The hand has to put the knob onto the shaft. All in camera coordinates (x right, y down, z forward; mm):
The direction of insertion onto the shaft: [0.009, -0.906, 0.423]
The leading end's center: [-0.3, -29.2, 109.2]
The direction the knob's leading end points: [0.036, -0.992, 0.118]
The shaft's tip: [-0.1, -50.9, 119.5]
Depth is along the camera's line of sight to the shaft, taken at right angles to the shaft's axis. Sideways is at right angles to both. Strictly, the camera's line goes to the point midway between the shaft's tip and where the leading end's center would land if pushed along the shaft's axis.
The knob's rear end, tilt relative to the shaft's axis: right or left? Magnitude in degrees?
Left, 1°

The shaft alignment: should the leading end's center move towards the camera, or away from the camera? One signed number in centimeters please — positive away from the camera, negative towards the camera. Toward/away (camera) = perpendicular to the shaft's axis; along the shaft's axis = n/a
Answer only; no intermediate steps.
0.0

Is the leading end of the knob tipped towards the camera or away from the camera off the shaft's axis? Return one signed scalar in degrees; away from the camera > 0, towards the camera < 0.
-18
